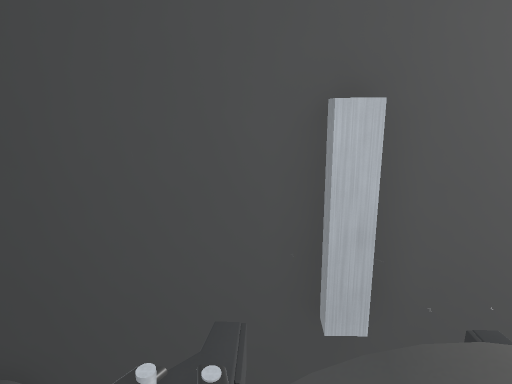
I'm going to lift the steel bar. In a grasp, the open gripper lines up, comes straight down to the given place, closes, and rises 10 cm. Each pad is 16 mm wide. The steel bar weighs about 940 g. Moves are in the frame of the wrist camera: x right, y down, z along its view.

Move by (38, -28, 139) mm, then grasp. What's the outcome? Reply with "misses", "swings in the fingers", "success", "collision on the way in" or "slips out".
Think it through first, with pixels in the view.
Open fingertips: (305, 217) and (395, 219)
Their height above the table: 7 mm
Way in: clear.
The fingers overlap it by 16 mm from their tips.
Width at the pads: 31 mm
Once gripped, the pads press on it head-on.
Weight: about 940 g
Center of mass: (348, 222), 1 mm horizontally from the middle of where it's gripped
The pads can hold that.
Answer: success
